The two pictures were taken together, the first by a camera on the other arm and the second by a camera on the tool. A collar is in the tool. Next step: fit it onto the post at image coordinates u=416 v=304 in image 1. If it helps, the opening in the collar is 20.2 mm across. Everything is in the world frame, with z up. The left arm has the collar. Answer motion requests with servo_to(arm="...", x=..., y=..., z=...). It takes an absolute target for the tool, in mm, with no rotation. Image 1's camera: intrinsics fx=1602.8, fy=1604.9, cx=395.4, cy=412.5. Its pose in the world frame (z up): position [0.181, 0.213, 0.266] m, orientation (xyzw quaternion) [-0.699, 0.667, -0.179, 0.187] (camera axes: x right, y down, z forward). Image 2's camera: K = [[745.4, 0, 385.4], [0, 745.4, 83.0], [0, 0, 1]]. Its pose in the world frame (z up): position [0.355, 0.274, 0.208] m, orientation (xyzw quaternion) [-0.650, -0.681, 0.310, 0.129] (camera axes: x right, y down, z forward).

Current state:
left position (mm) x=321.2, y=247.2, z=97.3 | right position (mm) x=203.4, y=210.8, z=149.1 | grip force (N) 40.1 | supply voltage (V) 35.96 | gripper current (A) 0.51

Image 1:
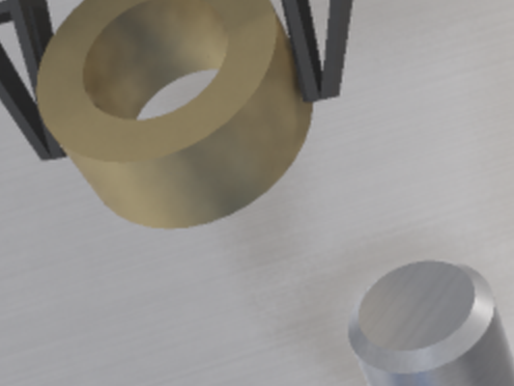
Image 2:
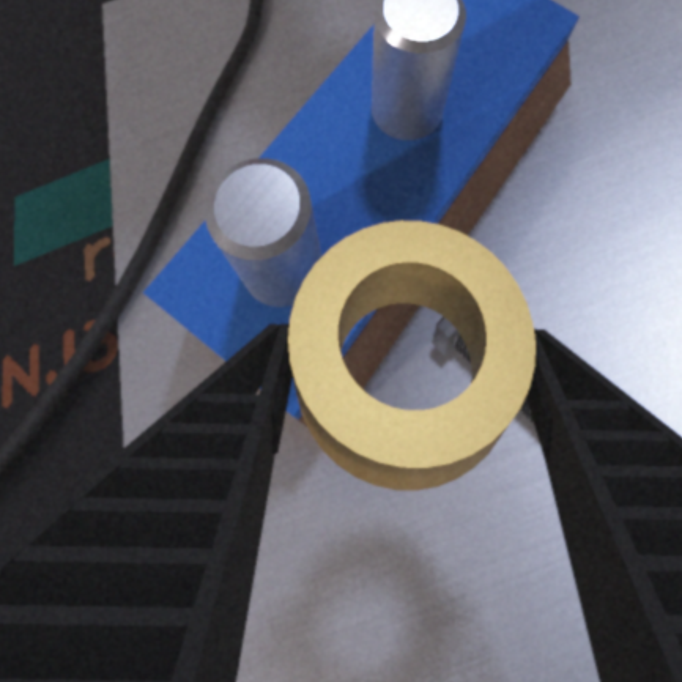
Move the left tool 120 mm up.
servo_to(arm="left", x=321.2, y=247.2, z=217.3)
